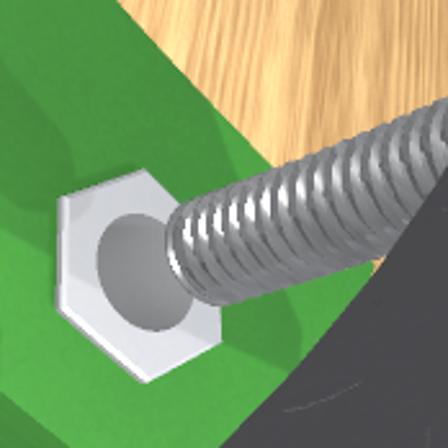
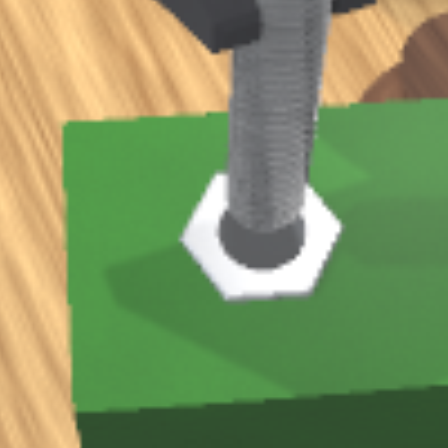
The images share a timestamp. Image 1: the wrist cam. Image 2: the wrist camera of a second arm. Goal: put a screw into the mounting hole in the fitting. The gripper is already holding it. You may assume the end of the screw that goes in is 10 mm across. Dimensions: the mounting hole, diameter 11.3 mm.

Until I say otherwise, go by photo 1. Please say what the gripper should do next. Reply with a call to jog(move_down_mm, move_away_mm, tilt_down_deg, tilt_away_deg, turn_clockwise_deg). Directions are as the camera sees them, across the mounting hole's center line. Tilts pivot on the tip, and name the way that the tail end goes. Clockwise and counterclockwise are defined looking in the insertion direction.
jog(0.1, 0.1, 0, 0, 0)
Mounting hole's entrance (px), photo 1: (147, 272)
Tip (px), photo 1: (205, 253)
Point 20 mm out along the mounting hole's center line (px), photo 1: (299, 223)
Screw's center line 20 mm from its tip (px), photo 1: (376, 194)
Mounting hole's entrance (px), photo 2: (262, 231)
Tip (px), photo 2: (265, 198)
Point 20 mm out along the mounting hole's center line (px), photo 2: (268, 151)
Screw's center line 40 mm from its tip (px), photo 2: (282, 8)
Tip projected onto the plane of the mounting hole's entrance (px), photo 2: (263, 230)
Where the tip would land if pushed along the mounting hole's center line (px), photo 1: (146, 271)
